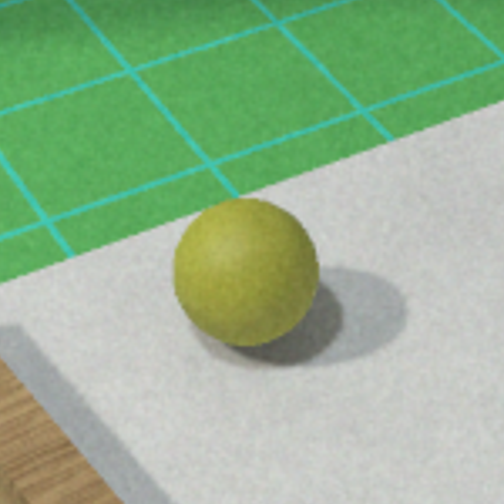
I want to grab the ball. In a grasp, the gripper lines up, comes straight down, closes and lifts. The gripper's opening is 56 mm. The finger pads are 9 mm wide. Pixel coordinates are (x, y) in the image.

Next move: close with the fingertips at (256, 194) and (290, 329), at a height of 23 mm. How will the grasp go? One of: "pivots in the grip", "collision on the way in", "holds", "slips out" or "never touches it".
holds
